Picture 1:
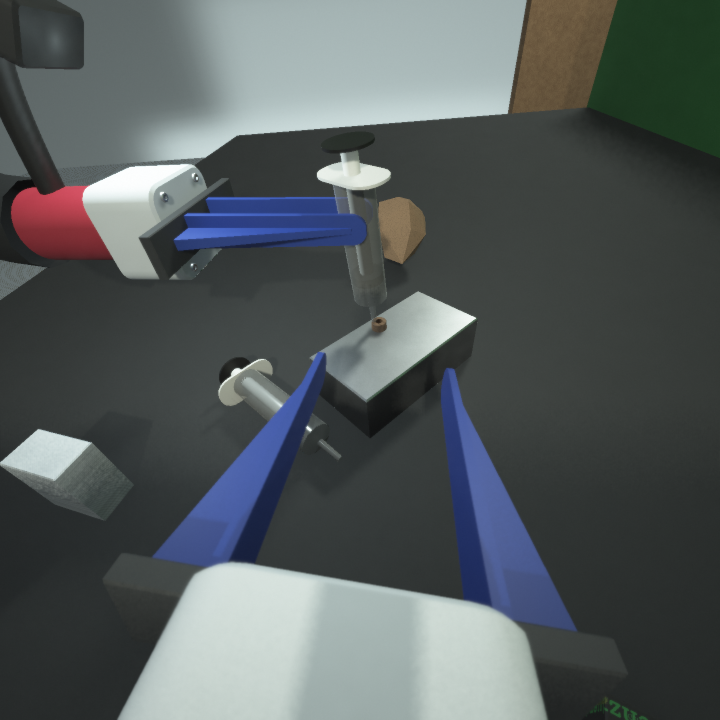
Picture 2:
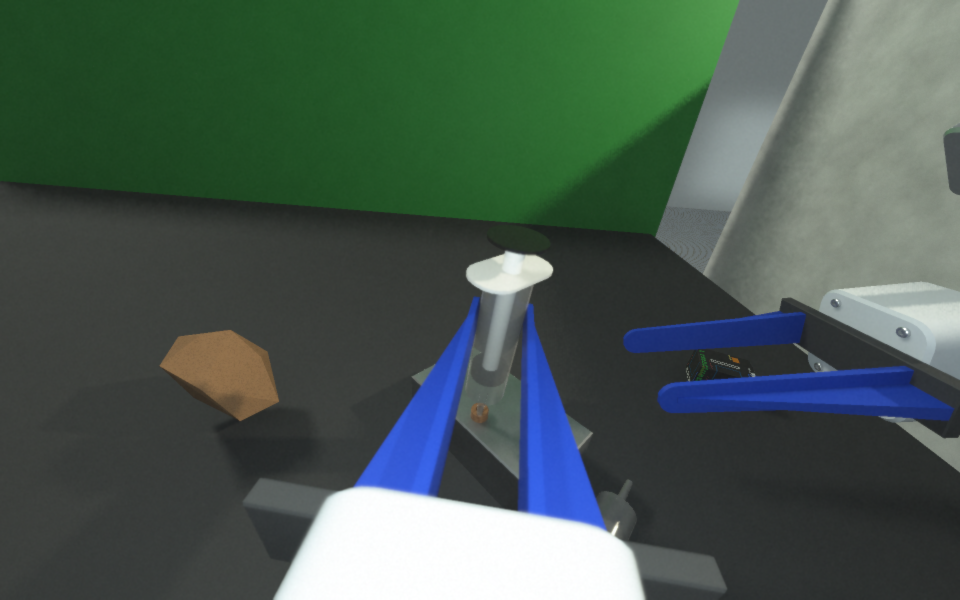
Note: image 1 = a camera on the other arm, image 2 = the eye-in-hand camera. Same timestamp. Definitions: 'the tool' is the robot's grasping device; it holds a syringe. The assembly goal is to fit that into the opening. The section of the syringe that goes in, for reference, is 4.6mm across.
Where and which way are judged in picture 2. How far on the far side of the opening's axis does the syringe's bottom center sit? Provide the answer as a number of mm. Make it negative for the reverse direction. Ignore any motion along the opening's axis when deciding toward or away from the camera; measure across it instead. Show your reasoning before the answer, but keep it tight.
Picture 2: bottom at (479, 413), opening at (480, 409)
Picture 1: bottom at (374, 320), opening at (378, 321)
Let g be the gap along the axis, d the offset away from picture 2's camera, and s the offset to the right in picture 2
s ≈ -0.1 mm
In picture 2 it looks -2.3 mm out along the axis: 0.67 g + 0.75 d = -2.3
In picture 1 it looks -3.3 mm across the axis (right is positive): 0.99 d - 0.11 s = -3.3
Solving: g = 0.3 mm, d = -3.3 mm
So: -3.3

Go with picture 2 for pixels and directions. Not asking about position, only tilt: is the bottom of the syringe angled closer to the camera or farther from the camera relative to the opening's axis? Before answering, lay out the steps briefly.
If it were straight, the syringe would be seen about 41° from end-on
It's seen about 38° from end-on
Its top leans 41 - 38 = 3° closer to the camera, so its bottom points farther from the camera
So: farther

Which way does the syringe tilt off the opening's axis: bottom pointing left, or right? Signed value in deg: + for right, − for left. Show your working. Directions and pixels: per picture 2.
Bottom at (479, 413)
50 mm back along its center line: (493, 351)
If it were straight, that would be at (486, 347)
The difference has a component of 7.1 px right
At about 1.92 px/mm, that's 7.1 / 1.92 = 3.7 mm
Its top leans asin(3.7 / 50) = 4° that way, so its bottom points left
So: -4
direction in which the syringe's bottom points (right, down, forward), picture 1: [0.14, 0.68, 0.72]
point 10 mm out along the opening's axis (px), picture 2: (481, 397)
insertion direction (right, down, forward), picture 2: [-0.07, 0.86, 0.50]
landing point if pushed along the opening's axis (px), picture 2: (479, 413)
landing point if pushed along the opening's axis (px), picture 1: (374, 321)
